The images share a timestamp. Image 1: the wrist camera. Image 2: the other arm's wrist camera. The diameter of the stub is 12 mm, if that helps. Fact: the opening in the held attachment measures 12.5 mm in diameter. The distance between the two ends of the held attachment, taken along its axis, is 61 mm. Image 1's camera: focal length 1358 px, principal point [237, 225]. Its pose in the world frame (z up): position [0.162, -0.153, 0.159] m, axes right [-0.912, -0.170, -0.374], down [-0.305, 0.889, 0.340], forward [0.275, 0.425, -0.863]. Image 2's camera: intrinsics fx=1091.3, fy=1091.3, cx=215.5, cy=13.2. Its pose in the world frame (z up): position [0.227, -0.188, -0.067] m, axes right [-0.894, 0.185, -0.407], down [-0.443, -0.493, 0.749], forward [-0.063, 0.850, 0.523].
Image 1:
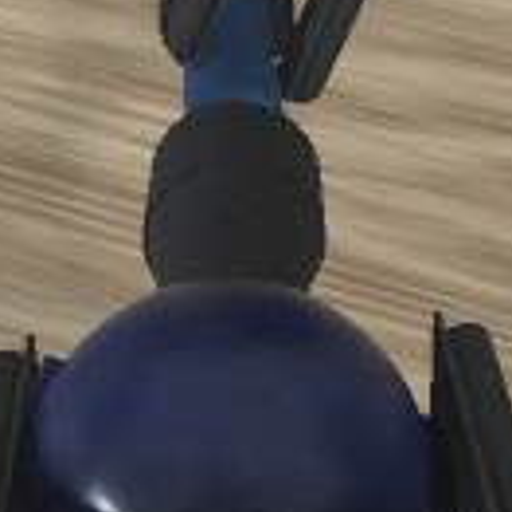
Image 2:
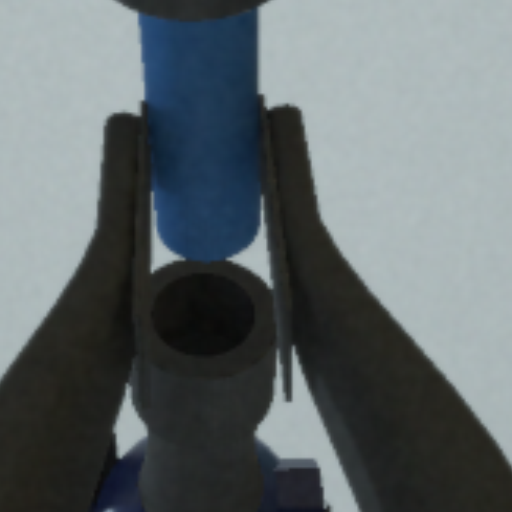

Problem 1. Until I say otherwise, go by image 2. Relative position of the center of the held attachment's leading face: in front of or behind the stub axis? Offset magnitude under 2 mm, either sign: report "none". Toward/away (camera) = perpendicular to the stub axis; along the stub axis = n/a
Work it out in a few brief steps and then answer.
Image 2: leading end at [203, 313], stub at [208, 221]
Image 1: leading end at [235, 176], stub at [235, 133]
Let g be the gap along the axis, d the offset away from image 2's camera, and s the offset to the right in image 2
s ≈ -1.1 mm
In image 2 it looks 10.7 mm out along the axis: 0.7 g - 0.72 d = 10.7
In image 1 it looks 4.7 mm out along the axis: 0.46 g + 0.79 d + 0.4 s = 4.7
Solving: g = 13.7 mm, d = -1.5 mm
Final answer: none

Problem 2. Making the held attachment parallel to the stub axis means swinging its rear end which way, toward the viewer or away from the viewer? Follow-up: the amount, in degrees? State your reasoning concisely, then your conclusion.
Leading end at [203, 313]
30 mm back along its center line: [201, 457]
If it were straight, that would be at [211, 459]
The difference has a component of 2.2 px away from the viewer
At about 6.66 px/mm, that's 2.2 / 6.66 = 0.3 mm
Its rear end leans asin(0.3 / 30) = 1° that way, so its leading end points toward the viewer
Final answer: toward, 1°

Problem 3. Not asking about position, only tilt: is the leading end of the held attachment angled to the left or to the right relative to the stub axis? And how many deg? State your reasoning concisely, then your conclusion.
Leading end at [203, 313]
30 mm back along its center line: [201, 457]
If it were straight, that would be at [211, 459]
The difference has a component of 9.9 px to the left
At about 7.35 px/mm, that's 9.9 / 7.35 = 1.3 mm
Its rear end leans asin(1.3 / 30) = 2° that way, so its leading end points to the right
Final answer: right, 2°

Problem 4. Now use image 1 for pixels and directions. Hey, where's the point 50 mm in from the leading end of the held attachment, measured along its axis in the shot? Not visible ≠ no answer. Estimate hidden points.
[227, 488]

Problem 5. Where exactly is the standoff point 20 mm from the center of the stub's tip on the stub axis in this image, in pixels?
[241, 220]

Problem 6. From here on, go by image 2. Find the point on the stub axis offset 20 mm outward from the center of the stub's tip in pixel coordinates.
[213, 335]

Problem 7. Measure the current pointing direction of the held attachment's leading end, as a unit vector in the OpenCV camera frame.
[0.02, -0.81, -0.58]

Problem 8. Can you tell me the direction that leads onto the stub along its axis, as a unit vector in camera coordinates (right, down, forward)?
[-0.03, -0.82, -0.57]

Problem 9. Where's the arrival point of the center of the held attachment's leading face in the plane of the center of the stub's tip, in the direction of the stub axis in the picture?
[198, 232]

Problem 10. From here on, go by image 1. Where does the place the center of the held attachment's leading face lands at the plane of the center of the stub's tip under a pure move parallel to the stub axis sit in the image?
[231, 119]
